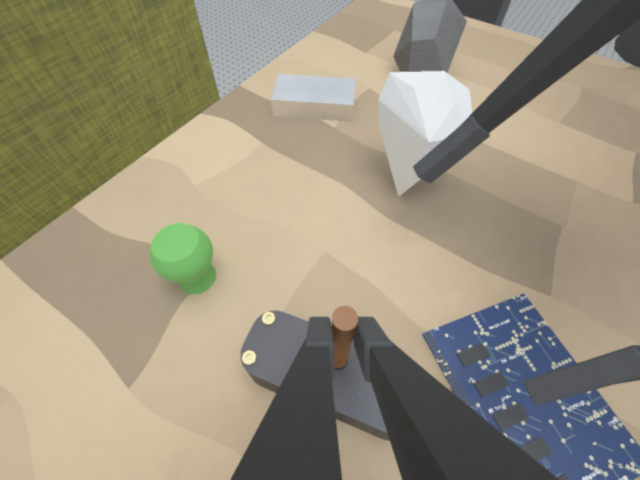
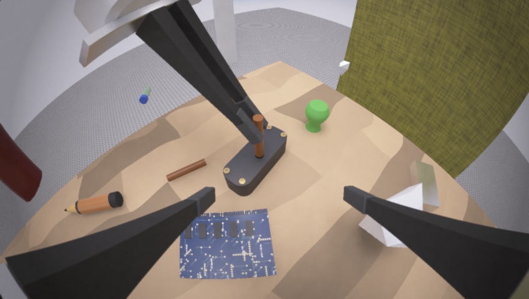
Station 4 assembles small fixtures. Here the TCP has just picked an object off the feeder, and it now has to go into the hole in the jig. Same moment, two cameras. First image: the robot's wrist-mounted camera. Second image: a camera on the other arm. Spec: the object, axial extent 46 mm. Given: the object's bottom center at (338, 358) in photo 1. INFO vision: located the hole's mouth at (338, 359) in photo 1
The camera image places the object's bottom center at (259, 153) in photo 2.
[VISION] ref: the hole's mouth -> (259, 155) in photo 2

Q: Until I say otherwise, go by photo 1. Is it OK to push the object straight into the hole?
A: Yes. It's lined up and straight, so guide it straight in.
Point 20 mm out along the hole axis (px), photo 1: (340, 345)
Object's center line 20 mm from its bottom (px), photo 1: (340, 343)
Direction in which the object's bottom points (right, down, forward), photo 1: [0.00, 0.55, 0.84]
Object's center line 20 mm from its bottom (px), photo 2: (258, 139)
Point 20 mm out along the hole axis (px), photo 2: (258, 141)
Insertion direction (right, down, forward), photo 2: [-0.02, 0.62, 0.78]
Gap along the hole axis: 2 mm
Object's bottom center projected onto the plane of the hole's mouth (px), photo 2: (259, 155)
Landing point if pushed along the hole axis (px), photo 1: (338, 359)
